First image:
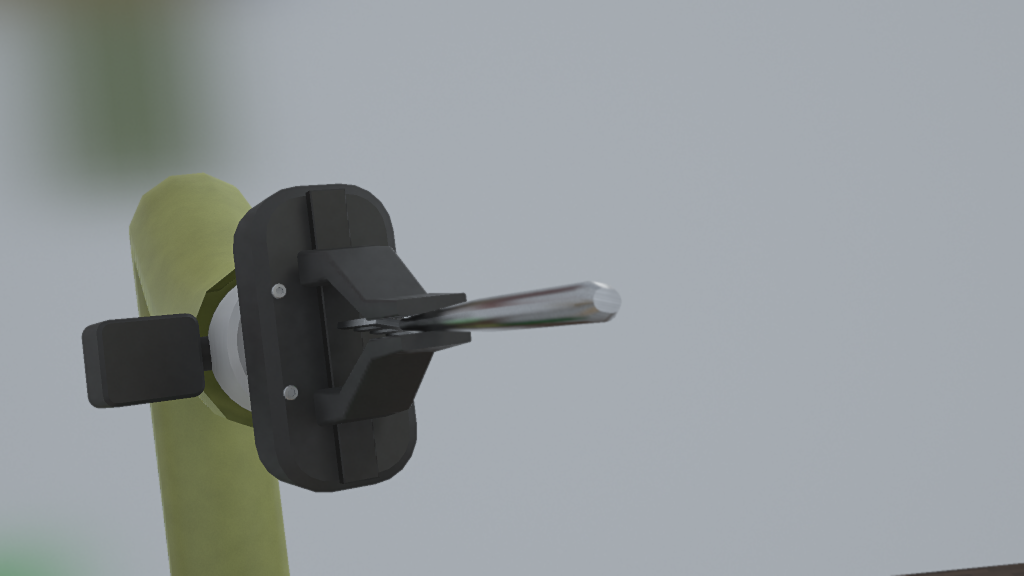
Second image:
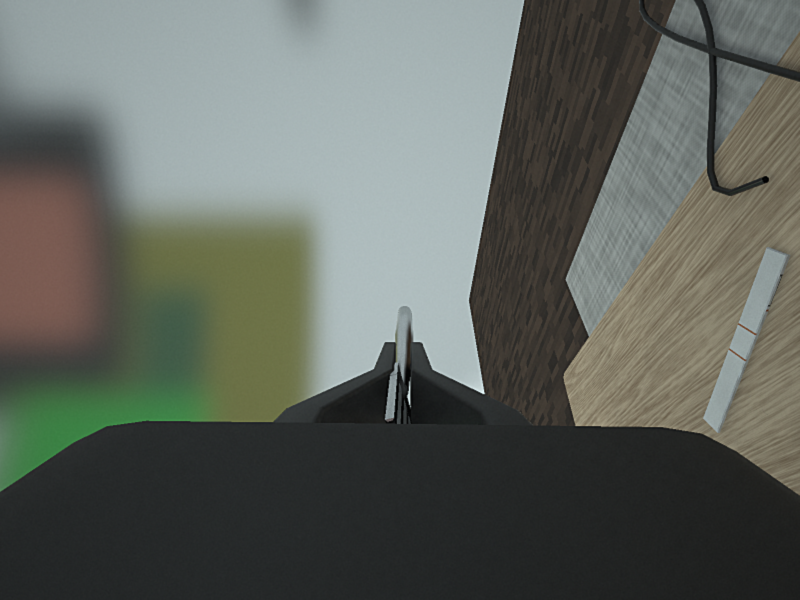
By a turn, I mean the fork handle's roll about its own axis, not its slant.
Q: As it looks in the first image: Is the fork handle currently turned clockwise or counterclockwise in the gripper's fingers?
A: Clockwise
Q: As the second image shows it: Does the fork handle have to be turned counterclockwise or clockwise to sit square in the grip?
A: Clockwise
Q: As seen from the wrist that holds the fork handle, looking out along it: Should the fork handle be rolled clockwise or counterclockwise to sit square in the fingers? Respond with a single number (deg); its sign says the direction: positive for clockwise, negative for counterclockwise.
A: +15
